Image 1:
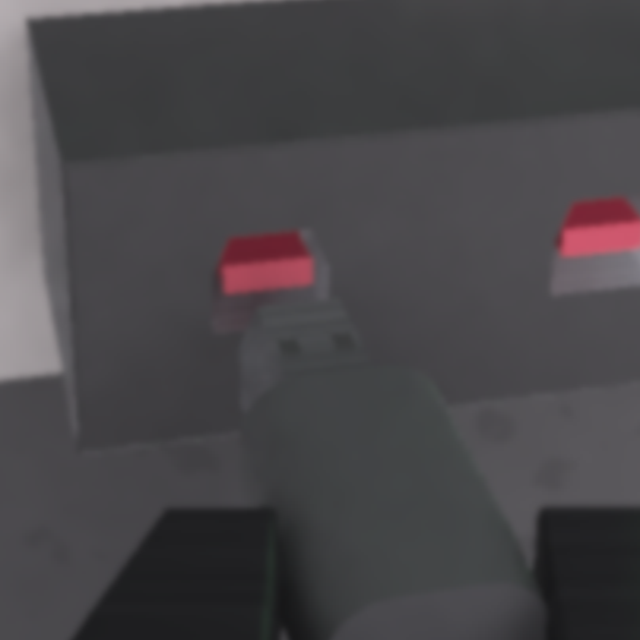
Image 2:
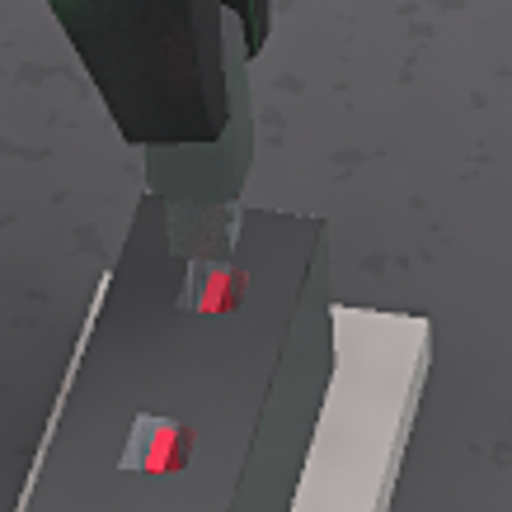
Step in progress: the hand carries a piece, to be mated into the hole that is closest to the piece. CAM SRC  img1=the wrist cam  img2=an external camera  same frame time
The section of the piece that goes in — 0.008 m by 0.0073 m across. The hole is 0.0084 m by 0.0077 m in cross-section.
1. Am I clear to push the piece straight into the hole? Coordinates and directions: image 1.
Yes. It's lined up and straight, so guide it straight in.
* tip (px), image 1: (297, 347)
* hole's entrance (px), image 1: (270, 280)
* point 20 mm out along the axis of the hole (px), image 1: (335, 436)
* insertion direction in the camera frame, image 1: [-0.22, -0.42, 0.88]
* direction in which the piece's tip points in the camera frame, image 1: [-0.22, -0.42, 0.88]
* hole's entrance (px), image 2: (213, 287)
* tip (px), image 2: (207, 236)
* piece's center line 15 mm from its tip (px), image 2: (199, 149)
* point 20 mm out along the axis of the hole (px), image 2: (202, 173)
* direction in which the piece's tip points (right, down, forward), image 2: [-0.01, 0.68, 0.73]
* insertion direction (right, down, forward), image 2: [-0.01, 0.68, 0.73]
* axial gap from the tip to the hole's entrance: 9 mm
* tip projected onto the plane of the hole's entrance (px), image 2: (212, 287)
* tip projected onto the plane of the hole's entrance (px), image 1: (270, 282)
